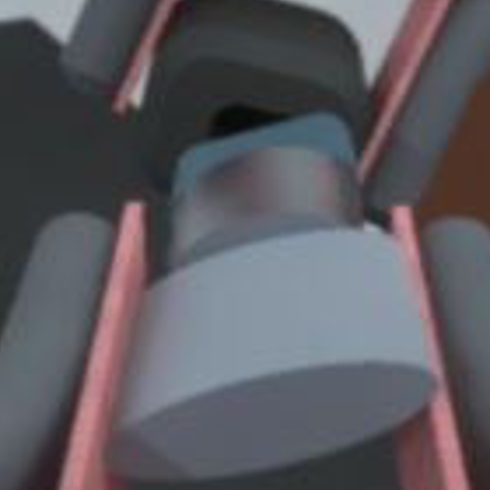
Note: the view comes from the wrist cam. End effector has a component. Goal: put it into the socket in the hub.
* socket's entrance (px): x=267, y=139
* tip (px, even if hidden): x=264, y=144
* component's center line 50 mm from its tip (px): x=267, y=405
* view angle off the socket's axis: 24 deg
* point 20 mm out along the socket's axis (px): x=265, y=235
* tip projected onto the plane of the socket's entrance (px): x=264, y=137
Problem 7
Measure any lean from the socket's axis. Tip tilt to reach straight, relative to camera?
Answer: 6° toward the camera.
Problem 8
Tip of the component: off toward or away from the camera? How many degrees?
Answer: Away, 6°
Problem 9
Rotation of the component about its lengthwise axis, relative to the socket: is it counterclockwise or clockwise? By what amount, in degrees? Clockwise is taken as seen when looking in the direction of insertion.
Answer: counterclockwise, 31 deg
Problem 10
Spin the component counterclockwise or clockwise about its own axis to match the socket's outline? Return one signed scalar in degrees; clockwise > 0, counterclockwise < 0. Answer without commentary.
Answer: 31
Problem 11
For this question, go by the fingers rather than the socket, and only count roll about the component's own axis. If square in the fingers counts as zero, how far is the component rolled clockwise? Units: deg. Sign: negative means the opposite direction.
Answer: -16
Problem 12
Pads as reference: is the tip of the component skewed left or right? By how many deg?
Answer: left, 1 deg
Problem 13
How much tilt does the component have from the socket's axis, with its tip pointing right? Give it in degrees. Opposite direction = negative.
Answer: -1
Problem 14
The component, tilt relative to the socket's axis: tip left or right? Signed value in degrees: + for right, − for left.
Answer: -1
